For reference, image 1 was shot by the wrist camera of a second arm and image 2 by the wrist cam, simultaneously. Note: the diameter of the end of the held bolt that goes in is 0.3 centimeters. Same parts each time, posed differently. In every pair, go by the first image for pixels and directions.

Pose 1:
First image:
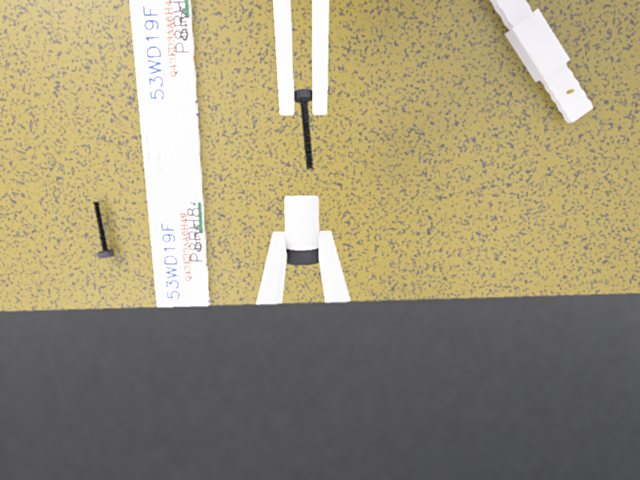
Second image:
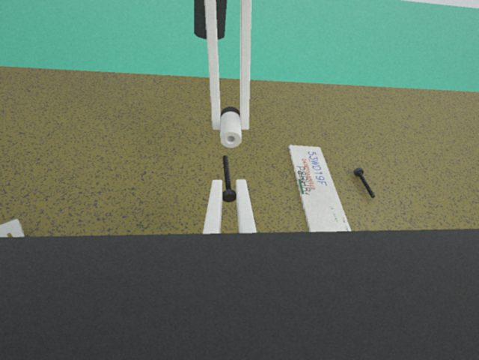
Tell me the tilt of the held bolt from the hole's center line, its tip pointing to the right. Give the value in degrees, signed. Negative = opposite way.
4
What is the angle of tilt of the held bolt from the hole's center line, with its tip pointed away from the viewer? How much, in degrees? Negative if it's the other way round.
-4
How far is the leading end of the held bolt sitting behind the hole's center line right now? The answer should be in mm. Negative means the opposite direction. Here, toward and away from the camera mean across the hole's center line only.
3.7
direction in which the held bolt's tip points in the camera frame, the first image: [0.09, 0.99, 0.06]

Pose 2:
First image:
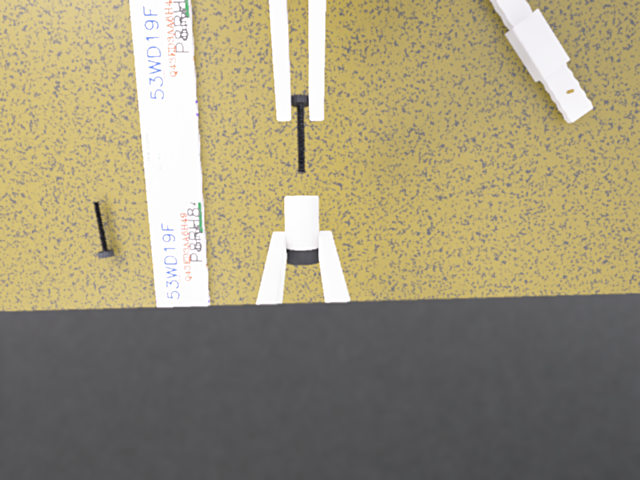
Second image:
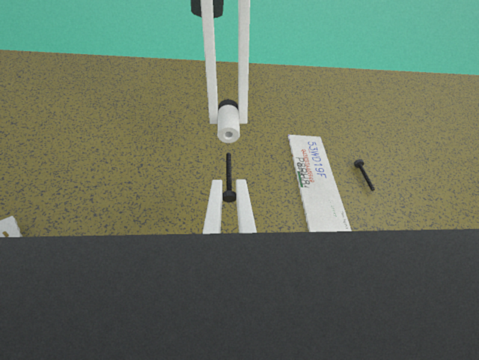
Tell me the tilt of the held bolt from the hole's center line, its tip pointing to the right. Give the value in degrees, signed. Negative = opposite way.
0
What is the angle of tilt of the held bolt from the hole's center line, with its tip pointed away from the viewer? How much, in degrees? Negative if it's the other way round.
-5
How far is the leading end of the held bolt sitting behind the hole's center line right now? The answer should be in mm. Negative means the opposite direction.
5.7
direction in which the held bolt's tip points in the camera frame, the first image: [0.02, 1.00, 0.04]
